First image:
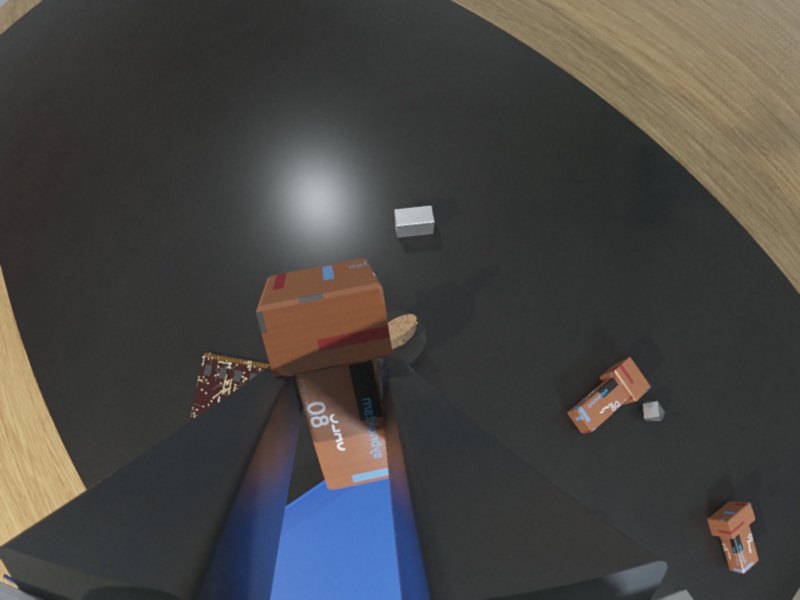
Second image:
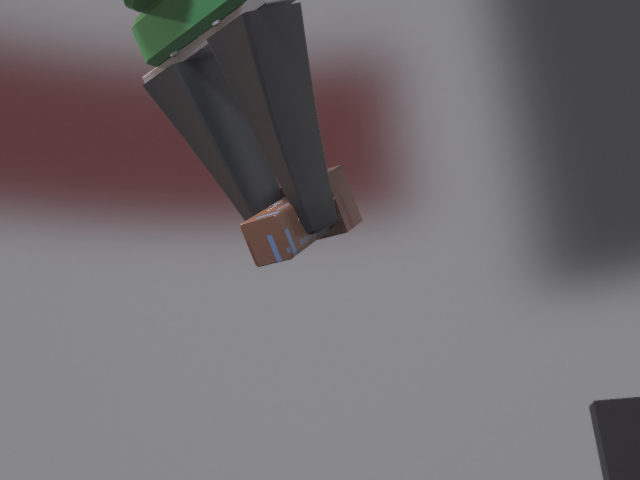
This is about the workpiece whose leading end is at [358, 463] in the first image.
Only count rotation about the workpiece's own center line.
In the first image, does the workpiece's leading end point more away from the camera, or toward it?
away
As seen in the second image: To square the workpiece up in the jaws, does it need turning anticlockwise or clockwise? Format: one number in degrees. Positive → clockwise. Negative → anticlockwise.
-6.5
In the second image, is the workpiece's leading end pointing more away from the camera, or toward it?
toward
